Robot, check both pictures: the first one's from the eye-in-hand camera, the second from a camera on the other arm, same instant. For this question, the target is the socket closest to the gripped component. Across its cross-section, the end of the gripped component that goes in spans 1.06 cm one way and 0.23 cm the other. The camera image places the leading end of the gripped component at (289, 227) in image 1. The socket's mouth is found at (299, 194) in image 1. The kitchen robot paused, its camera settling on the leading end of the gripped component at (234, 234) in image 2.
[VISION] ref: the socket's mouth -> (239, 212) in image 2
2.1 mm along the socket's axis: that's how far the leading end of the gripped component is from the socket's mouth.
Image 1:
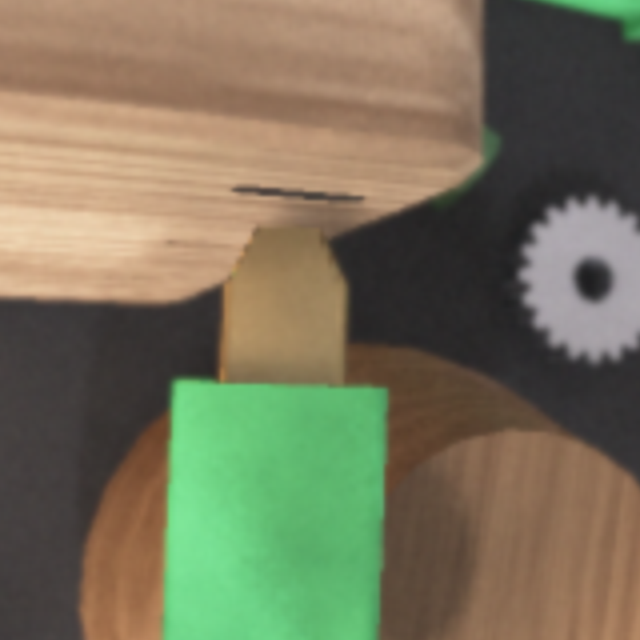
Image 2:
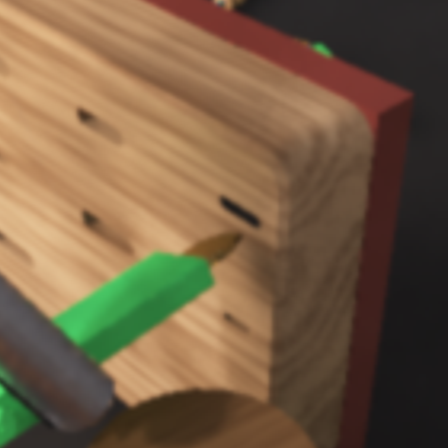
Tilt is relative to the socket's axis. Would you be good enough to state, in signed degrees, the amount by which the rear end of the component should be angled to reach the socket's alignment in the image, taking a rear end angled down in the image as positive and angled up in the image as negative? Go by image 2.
-3°

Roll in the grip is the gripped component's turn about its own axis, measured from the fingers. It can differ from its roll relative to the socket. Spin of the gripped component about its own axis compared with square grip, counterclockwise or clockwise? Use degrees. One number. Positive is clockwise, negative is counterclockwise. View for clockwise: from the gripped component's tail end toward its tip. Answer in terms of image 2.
0

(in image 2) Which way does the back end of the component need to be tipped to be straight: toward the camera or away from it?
The back end needs to be tipped toward the camera.

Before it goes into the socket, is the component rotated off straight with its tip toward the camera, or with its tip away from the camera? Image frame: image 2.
It's rotated with its tip toward the camera.

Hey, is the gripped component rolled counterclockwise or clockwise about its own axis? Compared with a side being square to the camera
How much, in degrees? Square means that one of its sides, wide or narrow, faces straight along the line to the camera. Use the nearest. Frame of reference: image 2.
Clockwise, 24°

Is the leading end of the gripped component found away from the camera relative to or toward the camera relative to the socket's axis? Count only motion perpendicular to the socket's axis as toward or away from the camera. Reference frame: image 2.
Away

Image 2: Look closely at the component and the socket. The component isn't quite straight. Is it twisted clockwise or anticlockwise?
anticlockwise

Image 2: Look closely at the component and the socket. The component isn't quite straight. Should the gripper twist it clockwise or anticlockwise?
clockwise
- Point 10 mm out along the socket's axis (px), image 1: (297, 314)
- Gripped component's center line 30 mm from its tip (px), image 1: (274, 579)
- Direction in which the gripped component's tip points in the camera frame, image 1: [0.03, -1.00, 0.05]
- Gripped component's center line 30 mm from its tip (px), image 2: (117, 312)
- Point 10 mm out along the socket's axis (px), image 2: (203, 233)
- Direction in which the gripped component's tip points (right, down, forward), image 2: [0.69, -0.47, 0.55]
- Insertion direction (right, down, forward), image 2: [0.69, -0.41, 0.59]
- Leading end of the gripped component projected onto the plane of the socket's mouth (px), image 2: (241, 230)
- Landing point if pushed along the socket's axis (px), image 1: (289, 203)
